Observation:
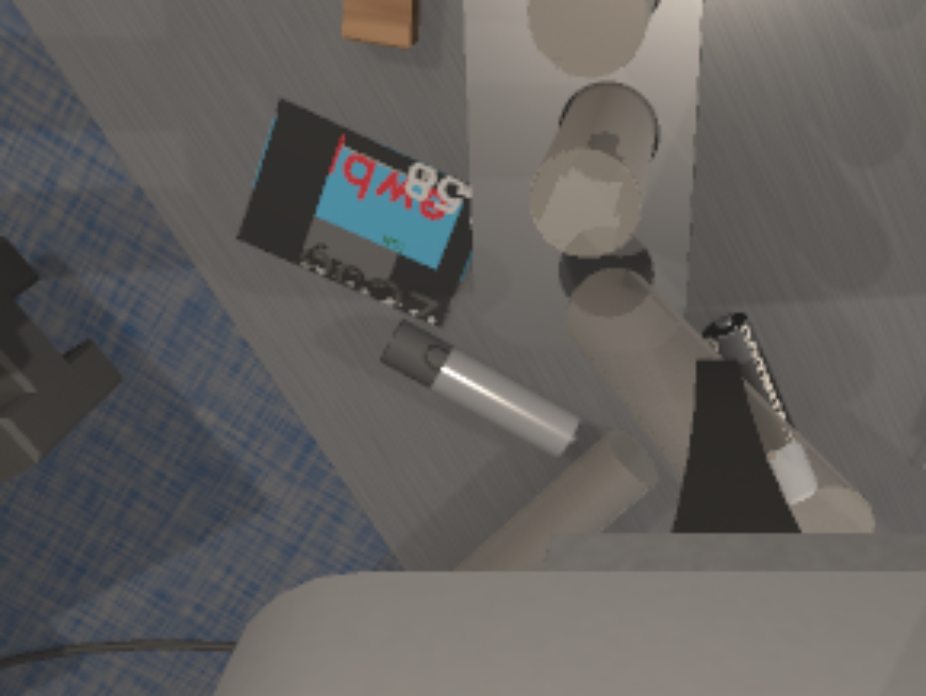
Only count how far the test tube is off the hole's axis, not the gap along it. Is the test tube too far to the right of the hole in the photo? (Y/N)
Y

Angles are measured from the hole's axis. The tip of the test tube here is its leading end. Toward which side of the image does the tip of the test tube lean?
Left

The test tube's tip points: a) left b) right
a
